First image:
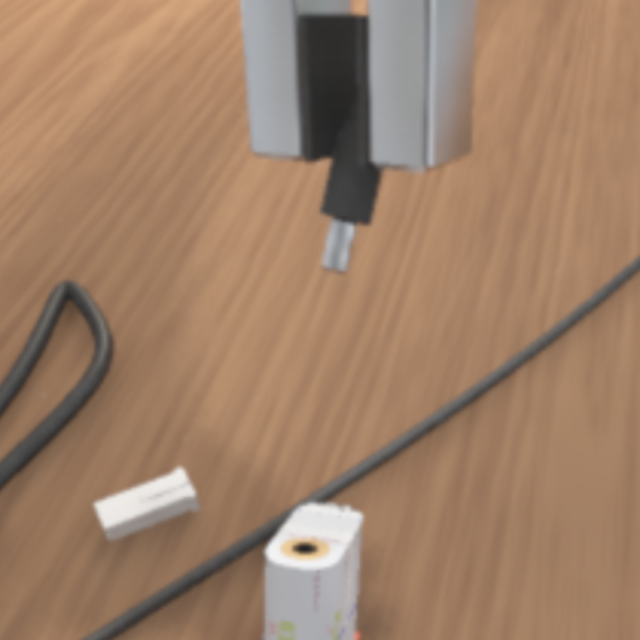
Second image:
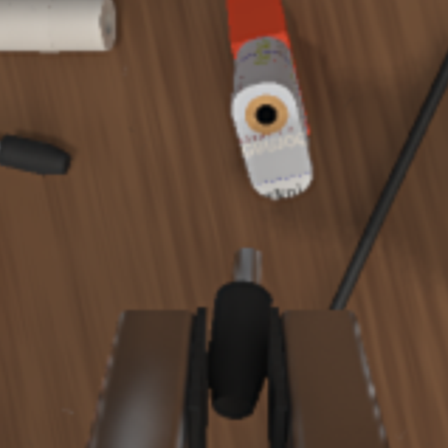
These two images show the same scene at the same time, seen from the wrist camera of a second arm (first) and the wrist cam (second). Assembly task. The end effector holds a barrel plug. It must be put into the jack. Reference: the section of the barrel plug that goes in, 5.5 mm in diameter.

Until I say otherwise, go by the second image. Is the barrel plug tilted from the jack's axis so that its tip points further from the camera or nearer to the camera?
nearer

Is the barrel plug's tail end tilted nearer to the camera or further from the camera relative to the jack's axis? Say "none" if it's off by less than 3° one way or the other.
further

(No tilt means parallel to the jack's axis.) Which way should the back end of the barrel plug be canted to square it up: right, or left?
It should be canted right.
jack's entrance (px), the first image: (305, 548)
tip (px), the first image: (333, 272)
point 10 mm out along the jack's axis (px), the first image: (306, 509)
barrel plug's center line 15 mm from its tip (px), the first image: (349, 199)
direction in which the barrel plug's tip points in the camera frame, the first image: [-0.24, 0.96, 0.16]
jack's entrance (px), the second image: (266, 114)
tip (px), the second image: (248, 253)
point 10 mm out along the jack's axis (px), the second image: (266, 131)
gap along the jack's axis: 64 mm
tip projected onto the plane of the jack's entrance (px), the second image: (251, 115)
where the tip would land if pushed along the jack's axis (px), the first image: (320, 552)

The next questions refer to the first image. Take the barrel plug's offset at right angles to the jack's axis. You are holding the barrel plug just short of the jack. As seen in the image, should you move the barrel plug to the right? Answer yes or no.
No

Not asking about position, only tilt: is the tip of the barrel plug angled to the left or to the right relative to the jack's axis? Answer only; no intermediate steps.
left
